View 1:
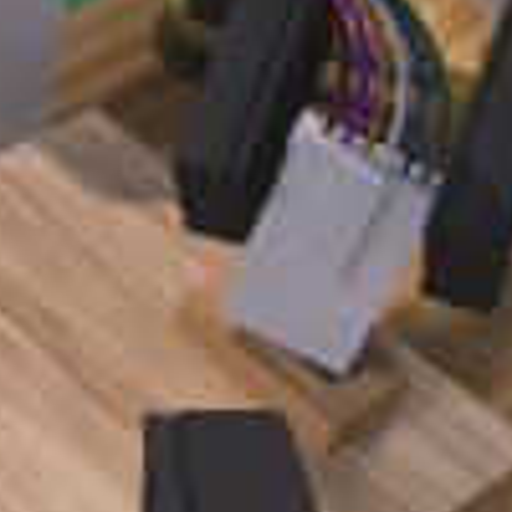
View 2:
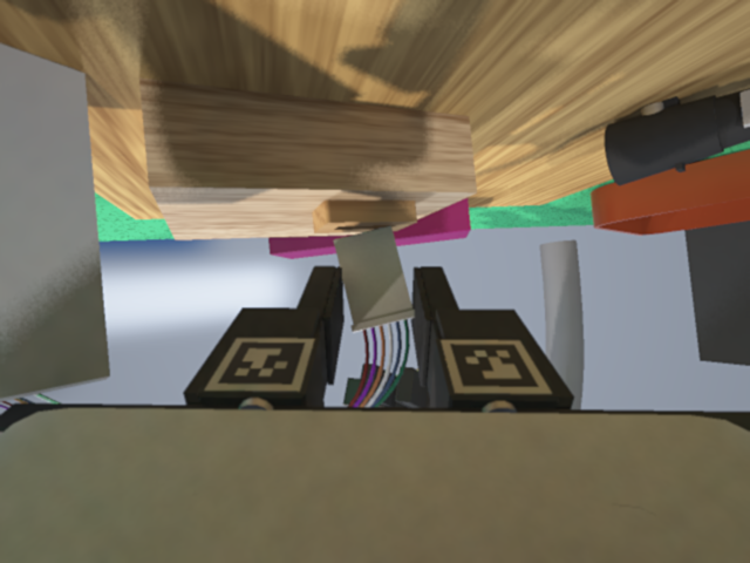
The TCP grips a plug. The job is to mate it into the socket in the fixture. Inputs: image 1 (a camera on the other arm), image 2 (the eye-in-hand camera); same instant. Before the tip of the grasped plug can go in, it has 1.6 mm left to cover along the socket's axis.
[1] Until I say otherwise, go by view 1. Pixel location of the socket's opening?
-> (295, 334)

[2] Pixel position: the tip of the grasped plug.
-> (283, 335)

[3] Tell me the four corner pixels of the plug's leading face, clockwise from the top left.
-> (225, 293), (352, 356), (342, 377), (213, 313)

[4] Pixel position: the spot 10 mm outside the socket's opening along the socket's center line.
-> (311, 277)

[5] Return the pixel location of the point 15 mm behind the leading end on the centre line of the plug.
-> (329, 245)

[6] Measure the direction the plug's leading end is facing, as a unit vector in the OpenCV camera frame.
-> [-0.26, 0.66, 0.71]

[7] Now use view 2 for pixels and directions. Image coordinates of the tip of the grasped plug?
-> (362, 234)

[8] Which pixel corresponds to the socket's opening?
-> (365, 227)

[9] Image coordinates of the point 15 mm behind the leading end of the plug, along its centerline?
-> (374, 281)

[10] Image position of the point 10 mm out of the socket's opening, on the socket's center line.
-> (368, 260)

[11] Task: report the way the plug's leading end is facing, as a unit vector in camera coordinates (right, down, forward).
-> [-0.24, -0.96, 0.15]

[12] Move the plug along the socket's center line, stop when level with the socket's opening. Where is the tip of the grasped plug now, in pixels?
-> (362, 229)

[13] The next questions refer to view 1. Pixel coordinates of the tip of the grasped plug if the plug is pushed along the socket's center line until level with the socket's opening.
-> (280, 344)

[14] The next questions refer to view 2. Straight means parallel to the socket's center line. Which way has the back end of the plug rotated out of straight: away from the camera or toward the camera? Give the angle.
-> Toward the camera, 8°

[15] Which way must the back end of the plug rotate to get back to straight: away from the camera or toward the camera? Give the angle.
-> Away from the camera, 8°

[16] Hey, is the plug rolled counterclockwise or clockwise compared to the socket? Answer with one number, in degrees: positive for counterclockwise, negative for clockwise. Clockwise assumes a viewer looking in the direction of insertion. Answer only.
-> 25

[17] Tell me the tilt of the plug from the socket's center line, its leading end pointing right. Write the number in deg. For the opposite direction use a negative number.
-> -8

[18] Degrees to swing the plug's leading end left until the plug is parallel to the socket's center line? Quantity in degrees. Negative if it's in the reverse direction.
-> -8

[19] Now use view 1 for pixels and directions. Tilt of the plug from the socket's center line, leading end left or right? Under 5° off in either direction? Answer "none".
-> Left

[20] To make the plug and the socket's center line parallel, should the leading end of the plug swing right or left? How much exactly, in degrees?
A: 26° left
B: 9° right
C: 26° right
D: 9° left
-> B

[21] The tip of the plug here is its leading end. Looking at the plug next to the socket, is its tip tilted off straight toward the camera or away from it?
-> Its tip is tilted off toward the camera.

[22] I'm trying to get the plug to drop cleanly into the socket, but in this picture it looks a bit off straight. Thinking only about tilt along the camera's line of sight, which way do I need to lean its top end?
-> Toward the camera
